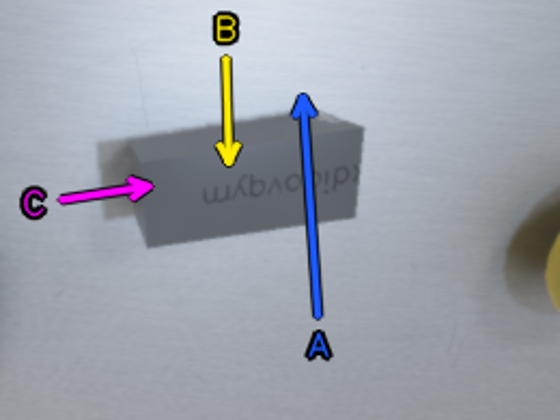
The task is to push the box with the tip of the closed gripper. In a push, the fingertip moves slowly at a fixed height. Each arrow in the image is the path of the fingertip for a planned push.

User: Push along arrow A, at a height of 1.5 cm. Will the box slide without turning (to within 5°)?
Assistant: No
